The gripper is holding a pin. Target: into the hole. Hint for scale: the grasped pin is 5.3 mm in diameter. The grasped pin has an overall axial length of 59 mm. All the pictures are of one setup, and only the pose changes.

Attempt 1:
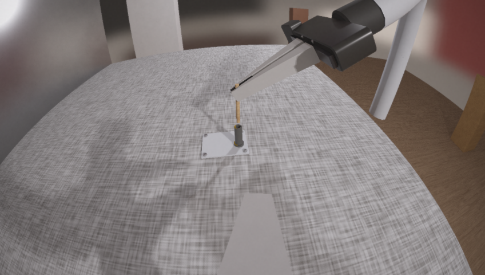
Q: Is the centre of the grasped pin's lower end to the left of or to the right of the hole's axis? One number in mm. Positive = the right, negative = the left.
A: 0.8

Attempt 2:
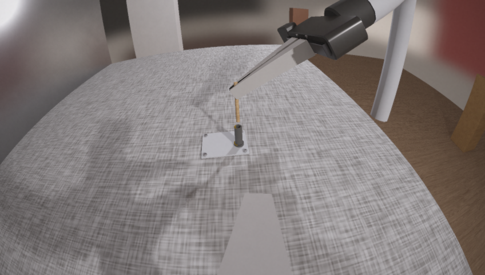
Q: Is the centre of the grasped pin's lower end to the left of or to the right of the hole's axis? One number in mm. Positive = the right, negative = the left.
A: 0.5

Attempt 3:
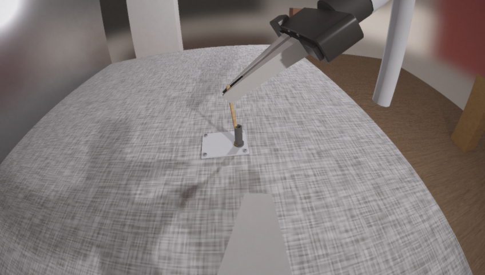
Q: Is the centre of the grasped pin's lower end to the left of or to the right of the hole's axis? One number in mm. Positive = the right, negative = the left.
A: -3.9
